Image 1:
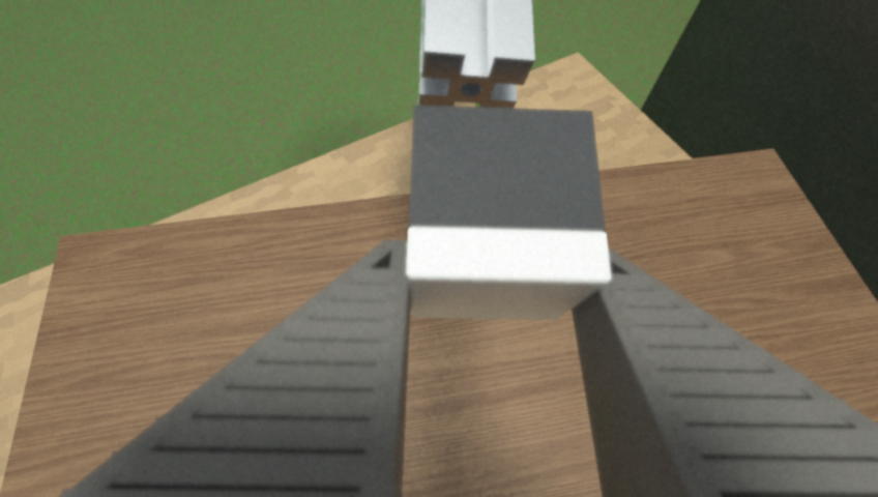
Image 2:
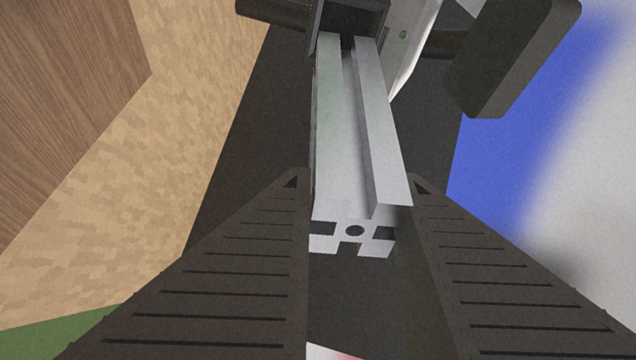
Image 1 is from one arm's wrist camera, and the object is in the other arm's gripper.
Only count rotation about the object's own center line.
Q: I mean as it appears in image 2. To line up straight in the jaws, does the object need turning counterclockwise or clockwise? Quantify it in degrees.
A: counterclockwise, 4°
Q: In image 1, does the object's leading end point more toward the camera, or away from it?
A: toward
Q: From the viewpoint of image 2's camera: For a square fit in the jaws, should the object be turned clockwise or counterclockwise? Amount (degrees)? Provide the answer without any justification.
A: counterclockwise, 4°
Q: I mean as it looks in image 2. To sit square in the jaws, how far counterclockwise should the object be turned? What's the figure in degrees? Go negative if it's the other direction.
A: 4
